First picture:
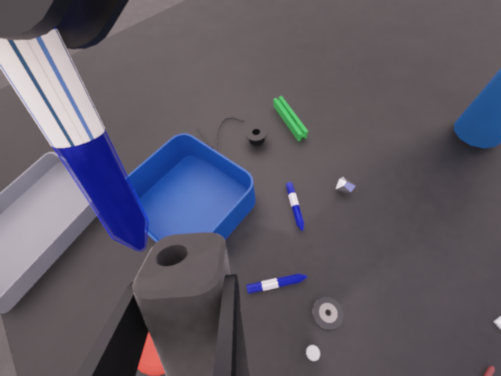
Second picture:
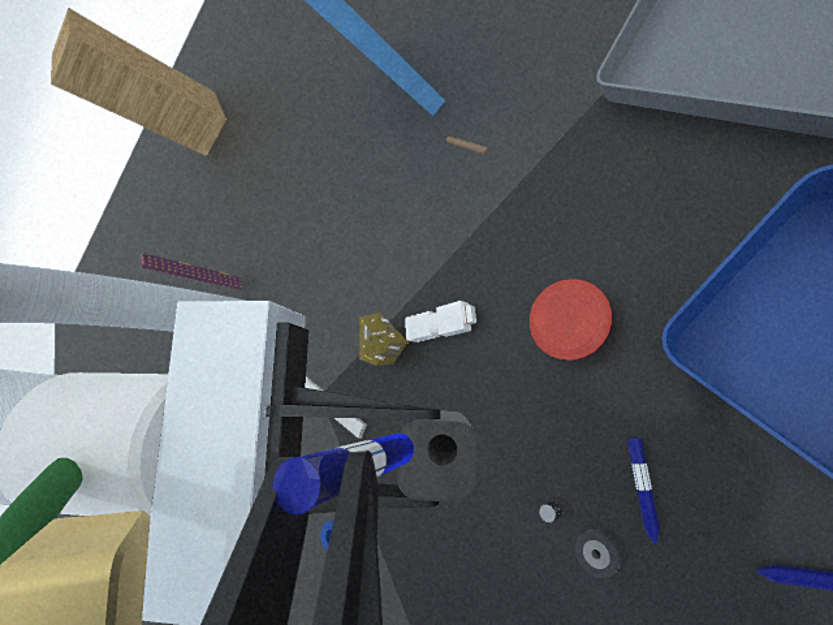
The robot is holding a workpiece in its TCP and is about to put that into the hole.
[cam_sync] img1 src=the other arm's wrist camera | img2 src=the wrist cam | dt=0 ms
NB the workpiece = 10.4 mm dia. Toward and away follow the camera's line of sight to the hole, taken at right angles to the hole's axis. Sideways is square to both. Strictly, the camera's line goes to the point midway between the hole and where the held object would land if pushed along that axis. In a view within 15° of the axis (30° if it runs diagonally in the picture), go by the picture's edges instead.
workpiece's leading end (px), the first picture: (141, 248)
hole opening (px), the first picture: (172, 255)
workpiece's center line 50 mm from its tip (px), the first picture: (42, 71)
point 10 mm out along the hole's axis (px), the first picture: (165, 232)
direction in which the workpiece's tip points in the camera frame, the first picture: [0.10, 0.79, 0.61]
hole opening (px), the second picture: (442, 449)
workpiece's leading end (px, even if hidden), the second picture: (407, 446)
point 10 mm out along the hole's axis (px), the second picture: (442, 453)
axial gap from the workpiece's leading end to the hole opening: 13.5 mm
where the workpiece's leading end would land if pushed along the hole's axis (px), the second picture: (410, 441)
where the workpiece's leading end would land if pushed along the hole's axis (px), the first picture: (153, 281)
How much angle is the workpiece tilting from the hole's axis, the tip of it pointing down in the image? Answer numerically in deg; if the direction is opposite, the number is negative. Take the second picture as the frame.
1.5
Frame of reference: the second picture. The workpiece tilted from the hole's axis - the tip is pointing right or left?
right
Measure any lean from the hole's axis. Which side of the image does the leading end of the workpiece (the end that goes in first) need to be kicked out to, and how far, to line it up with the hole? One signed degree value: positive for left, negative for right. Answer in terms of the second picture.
11.8°
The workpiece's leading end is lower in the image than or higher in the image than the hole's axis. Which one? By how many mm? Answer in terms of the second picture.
higher, 3.0 mm
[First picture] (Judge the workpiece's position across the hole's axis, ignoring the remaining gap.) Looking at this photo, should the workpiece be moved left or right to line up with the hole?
It should be moved right.
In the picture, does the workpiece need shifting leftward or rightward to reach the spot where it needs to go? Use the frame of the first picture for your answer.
It needs shifting rightward.
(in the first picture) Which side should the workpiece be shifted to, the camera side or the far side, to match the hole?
The far side, 9.9 mm.
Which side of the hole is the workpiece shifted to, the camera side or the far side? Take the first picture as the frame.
The camera side, 9.9 mm.
